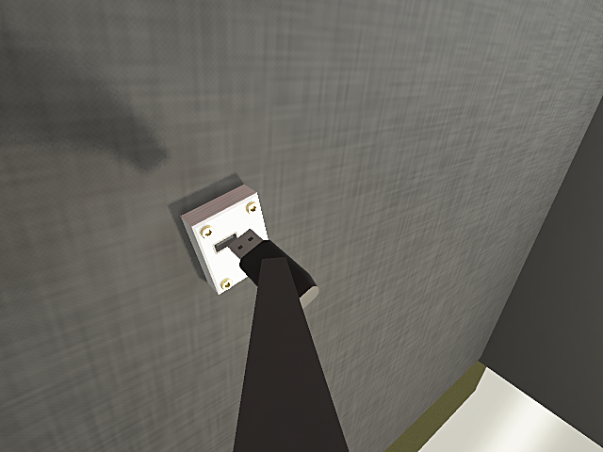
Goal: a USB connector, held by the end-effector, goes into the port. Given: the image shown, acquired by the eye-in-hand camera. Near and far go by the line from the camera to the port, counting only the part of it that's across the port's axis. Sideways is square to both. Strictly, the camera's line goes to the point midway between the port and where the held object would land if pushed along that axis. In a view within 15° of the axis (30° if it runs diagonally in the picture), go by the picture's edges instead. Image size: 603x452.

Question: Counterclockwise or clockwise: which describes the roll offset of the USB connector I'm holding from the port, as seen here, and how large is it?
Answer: Counterclockwise, 13°.
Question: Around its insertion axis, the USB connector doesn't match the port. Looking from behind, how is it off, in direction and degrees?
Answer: Counter-clockwise by 13°
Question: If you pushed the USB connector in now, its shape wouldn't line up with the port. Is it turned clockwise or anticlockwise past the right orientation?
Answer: It's turned anticlockwise past it.
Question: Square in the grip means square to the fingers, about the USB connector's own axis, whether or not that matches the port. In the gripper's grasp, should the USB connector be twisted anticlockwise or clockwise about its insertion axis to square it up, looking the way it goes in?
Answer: Clockwise
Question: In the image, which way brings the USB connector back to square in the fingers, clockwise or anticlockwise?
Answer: clockwise
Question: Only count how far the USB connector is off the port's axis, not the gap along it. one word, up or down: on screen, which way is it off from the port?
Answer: up
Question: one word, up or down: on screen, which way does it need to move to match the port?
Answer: down
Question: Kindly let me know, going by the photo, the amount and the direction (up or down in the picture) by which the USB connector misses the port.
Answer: Up, 5.2 mm
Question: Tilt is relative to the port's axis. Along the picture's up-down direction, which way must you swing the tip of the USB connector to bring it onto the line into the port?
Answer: Downward
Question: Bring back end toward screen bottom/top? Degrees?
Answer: Toward screen top, 2°
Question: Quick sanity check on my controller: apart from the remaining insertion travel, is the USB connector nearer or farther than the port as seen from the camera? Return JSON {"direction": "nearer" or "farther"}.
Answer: {"direction": "nearer"}
